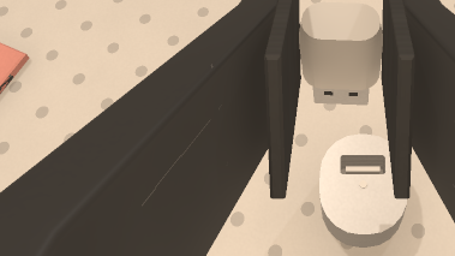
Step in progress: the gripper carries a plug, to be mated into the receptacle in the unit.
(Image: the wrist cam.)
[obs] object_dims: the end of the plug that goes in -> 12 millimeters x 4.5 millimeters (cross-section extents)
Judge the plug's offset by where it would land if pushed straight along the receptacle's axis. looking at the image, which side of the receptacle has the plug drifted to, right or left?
left
